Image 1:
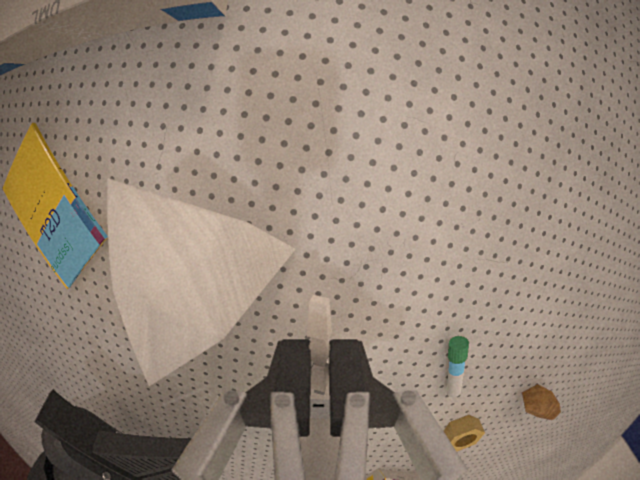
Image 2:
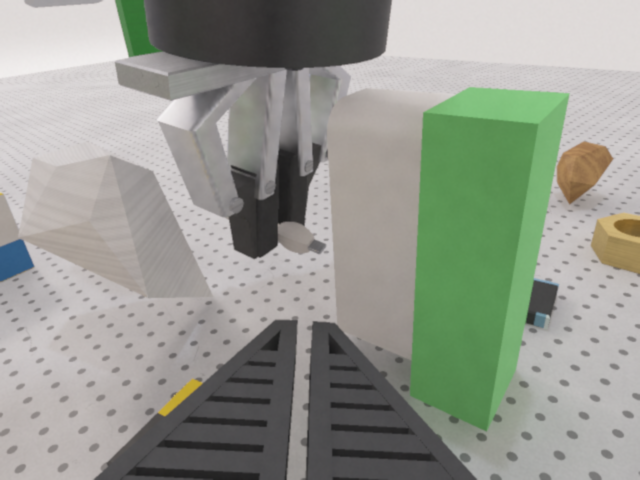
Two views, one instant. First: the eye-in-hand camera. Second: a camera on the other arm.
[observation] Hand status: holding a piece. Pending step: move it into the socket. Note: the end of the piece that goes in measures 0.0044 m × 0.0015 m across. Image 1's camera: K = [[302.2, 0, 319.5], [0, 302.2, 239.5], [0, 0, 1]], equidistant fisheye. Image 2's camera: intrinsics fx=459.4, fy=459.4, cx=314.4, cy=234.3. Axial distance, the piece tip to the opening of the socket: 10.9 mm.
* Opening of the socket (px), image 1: (318, 405)
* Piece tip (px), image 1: (319, 392)
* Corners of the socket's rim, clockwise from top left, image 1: (312, 403), (324, 403), (324, 407), (312, 407)
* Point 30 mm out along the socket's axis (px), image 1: (321, 357)
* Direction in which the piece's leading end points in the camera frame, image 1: [0.00, 0.88, 0.48]
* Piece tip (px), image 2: (323, 249)
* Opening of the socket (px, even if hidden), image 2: (350, 261)
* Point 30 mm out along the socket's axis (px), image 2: (280, 239)
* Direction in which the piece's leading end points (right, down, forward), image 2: [0.83, 0.34, -0.45]
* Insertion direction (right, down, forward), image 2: [0.80, 0.24, -0.55]
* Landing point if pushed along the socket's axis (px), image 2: (350, 257)
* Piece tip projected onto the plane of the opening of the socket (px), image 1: (318, 408)

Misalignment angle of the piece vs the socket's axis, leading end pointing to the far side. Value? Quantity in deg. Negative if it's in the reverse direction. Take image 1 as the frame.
8

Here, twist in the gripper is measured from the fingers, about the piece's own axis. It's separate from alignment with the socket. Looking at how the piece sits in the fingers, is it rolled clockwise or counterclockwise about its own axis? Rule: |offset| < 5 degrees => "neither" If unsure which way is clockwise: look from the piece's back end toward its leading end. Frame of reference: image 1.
Clockwise

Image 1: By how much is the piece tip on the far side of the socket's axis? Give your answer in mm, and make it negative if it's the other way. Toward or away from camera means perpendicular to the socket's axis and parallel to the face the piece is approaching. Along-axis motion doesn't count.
-1.5

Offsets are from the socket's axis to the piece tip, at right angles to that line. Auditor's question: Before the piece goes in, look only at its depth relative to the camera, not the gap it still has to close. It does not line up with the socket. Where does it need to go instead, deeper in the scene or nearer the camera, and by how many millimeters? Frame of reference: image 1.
Deeper in the scene, 1.5 mm

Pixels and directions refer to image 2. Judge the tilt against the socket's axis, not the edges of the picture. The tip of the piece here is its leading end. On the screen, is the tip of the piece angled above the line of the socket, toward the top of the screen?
No

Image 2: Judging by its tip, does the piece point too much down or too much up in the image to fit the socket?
down

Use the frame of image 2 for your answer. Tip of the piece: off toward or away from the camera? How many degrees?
Away, 6°
